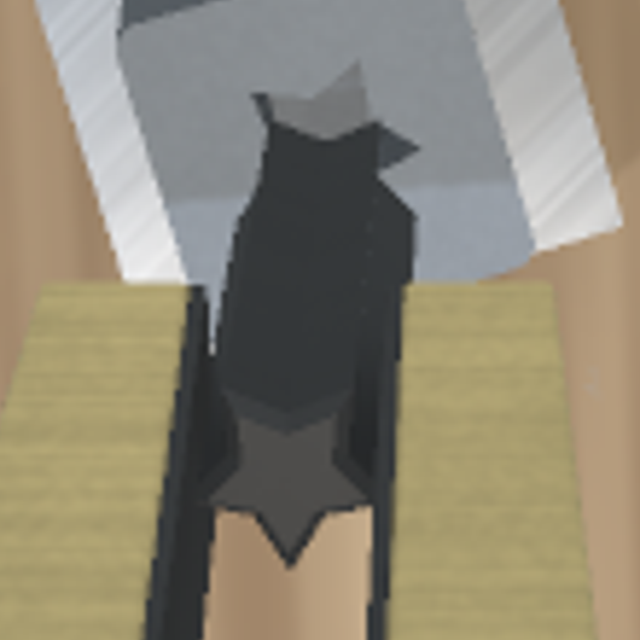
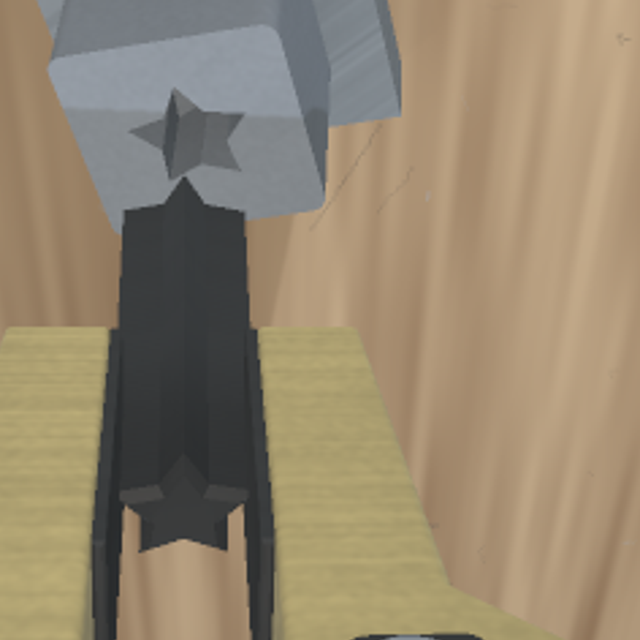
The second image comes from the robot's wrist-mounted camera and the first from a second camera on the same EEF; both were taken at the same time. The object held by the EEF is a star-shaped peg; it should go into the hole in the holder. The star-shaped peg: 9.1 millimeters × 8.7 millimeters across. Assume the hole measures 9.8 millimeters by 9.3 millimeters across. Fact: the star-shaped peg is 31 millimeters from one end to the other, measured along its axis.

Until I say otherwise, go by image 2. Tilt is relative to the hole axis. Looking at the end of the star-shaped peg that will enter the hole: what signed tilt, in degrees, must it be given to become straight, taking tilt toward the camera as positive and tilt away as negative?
7°
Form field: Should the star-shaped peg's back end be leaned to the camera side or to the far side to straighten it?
The back end should be leaned 7° to the far side.
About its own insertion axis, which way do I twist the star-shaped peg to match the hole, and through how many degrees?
Counterclockwise, through 16 degrees.
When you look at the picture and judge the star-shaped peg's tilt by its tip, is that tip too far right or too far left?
The tip is too far left.
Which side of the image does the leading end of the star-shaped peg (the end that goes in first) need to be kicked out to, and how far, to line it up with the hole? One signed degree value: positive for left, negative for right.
-4°
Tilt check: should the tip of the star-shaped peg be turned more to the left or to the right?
right
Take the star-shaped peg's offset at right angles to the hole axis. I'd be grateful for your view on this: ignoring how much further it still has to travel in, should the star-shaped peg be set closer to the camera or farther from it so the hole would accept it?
closer
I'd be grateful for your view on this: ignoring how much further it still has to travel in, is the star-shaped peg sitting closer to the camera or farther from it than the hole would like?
farther
